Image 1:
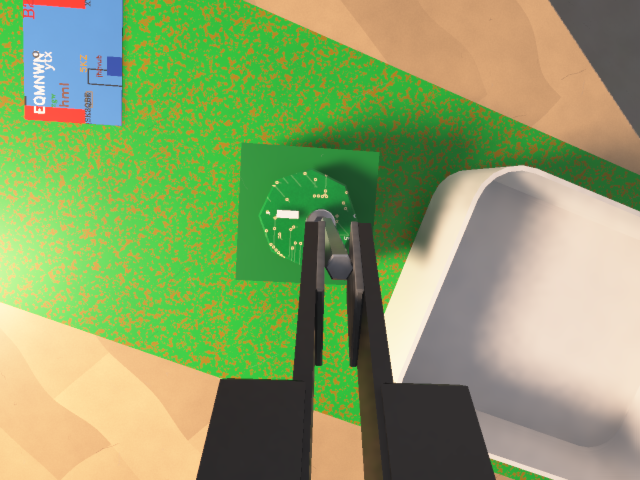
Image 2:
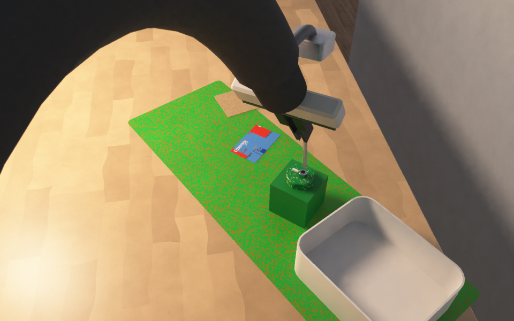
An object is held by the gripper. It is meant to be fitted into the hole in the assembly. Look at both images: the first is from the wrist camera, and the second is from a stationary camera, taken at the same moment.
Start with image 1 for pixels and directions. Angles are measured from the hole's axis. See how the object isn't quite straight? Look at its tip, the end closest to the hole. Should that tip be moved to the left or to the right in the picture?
Left

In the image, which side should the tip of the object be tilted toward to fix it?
Left

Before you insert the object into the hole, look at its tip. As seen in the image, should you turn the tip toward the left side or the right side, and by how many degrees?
The left side, 3 degrees

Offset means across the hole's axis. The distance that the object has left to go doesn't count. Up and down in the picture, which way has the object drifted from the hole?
Up

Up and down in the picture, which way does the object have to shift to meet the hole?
Down

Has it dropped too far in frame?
No

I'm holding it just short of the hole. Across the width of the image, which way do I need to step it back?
To the left.
